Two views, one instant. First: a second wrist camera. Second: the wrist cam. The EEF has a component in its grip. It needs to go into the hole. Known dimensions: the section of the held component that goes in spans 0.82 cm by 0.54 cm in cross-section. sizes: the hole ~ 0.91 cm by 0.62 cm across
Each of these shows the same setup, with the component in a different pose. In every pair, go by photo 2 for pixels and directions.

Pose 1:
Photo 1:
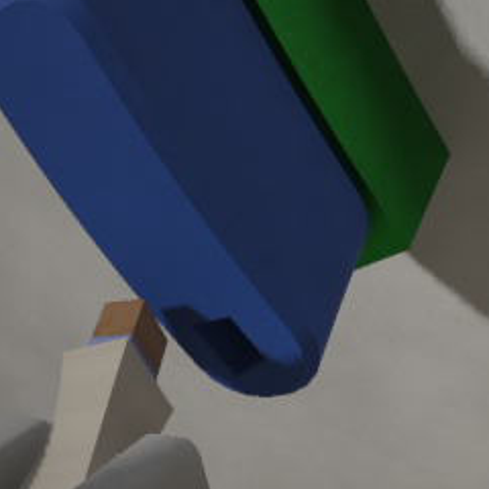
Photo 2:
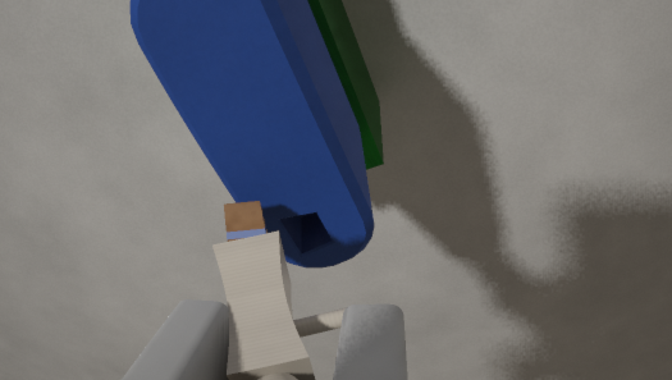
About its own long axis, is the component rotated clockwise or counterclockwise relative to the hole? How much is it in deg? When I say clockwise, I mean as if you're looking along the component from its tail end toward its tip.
Clockwise, 16 deg
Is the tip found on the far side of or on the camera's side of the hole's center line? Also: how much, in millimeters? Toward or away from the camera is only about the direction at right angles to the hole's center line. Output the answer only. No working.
Camera's side, 5.7 mm
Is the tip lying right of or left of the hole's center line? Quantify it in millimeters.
Left, 10.0 mm
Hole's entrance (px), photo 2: (307, 233)

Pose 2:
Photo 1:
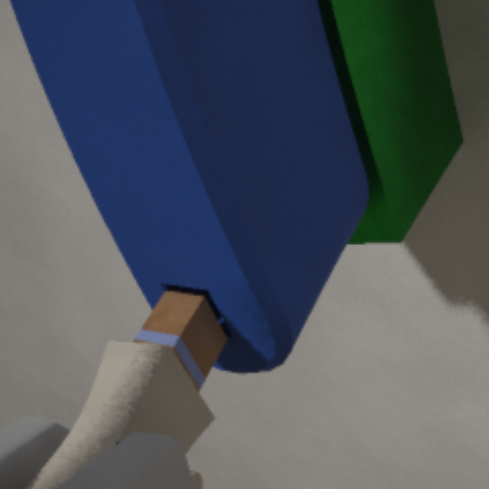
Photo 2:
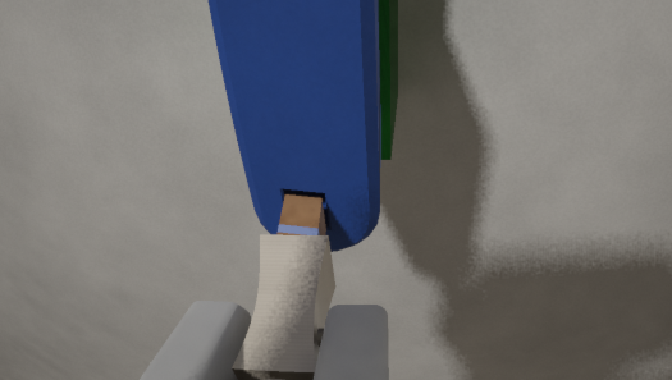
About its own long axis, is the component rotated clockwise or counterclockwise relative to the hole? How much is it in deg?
0 deg
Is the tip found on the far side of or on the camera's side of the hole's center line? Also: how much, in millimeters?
0.0 mm
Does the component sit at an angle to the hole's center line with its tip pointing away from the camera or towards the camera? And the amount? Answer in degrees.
0 deg
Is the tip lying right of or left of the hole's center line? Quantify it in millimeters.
0.0 mm
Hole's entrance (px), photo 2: (306, 212)
